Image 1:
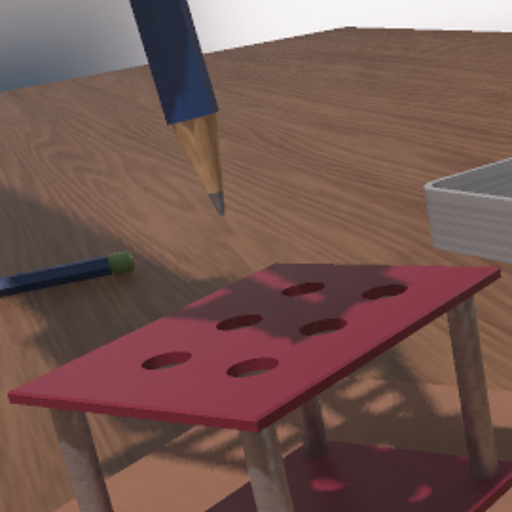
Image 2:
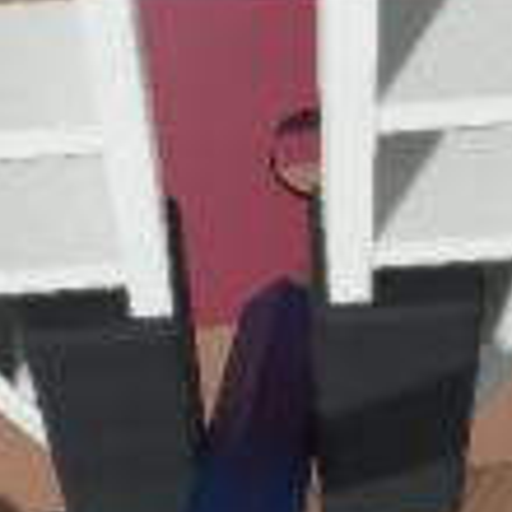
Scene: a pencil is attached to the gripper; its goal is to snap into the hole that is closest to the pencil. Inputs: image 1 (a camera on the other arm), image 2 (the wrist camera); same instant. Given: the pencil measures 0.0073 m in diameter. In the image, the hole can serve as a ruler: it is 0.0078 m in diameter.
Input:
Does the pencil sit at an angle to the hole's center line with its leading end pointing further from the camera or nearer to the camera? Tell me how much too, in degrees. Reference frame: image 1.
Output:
Nearer, 4°
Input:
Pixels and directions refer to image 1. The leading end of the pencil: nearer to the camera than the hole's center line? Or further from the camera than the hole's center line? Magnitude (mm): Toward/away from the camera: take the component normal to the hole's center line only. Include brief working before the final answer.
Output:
Image 1: leading end at [222, 215], hole at [252, 367]
Image 2: leading end at [301, 271], hole at [315, 155]
Let g be the gap along the axis, d the offset away from image 1's camera, and s the offset to the right in image 1
s ≈ 0.5 mm
In image 1 it looks 21.1 mm out along the axis: 0.95 g + 0.31 d = 21.1
In image 2 it looks 8.4 mm out along the axis: 0.35 g - 0.82 d + 0.46 s = 8.4
Solving: g = 22.3 mm, d = -0.4 mm
=> Nearer, 0.4 mm
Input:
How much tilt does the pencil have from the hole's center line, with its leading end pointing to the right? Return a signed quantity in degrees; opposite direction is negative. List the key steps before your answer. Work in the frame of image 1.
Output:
Leading end at [222, 215]
20 mm back along its center line: [178, 66]
If it were straight, that would be at [188, 65]
The difference has a component of 10.9 px to the left
At about 7.71 px/mm, that's 10.9 / 7.71 = 1.4 mm
Its rear end leans asin(1.4 / 20) = 4° that way, so its leading end points to the right
=> 4
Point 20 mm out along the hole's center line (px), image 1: [222, 232]
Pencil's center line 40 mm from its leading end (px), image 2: [258, 461]
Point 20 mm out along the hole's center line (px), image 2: [301, 250]
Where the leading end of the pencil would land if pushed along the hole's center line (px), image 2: [316, 164]
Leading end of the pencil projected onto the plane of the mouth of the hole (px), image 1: [256, 367]
